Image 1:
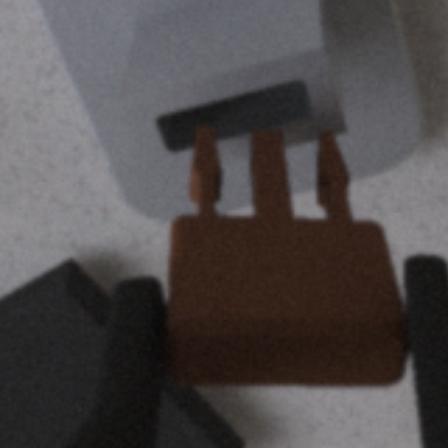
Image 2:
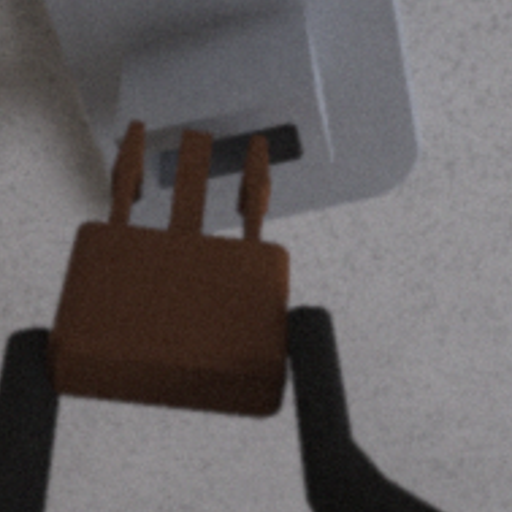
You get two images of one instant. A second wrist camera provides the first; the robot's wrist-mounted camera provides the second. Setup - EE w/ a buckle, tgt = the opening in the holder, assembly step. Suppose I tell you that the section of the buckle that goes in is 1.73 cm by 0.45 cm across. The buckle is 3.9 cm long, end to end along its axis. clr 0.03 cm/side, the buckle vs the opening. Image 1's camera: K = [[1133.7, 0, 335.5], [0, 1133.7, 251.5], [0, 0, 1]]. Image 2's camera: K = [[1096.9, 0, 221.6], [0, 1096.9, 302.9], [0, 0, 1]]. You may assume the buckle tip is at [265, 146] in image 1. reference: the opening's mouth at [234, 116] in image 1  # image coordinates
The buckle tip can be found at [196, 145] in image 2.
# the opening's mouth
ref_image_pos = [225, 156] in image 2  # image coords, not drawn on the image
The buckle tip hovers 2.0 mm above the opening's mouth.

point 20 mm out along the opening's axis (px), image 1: [230, 211]
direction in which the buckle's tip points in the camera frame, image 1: [-0.11, -0.55, 0.83]
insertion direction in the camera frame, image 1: [-0.05, -0.57, 0.82]
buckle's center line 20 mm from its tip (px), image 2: [182, 252]
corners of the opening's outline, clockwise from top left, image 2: [146, 155], [295, 121], [304, 158], [159, 190]
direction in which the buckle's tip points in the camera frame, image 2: [0.05, -0.65, 0.76]
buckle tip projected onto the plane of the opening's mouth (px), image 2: [196, 135]
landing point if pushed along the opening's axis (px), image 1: [265, 137]

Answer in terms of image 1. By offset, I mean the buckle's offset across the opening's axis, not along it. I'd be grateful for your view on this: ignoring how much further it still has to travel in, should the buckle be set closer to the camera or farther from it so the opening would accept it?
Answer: closer

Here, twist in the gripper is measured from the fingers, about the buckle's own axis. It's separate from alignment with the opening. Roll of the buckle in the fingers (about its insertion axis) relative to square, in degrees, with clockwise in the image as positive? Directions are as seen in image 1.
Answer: 10.8°

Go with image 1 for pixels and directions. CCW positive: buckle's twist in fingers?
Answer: -10.8°

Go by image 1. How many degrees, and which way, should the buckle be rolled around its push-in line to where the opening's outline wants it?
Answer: 20.9° counterclockwise.

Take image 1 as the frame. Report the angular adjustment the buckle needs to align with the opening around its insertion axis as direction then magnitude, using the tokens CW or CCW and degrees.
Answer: CCW 20.9

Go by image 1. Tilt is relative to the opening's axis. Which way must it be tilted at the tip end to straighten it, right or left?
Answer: right

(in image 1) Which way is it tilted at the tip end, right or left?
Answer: left

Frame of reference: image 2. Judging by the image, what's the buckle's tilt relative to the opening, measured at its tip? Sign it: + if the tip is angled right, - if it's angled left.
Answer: 3.2°

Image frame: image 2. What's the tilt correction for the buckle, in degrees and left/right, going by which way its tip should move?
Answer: 3.2° left
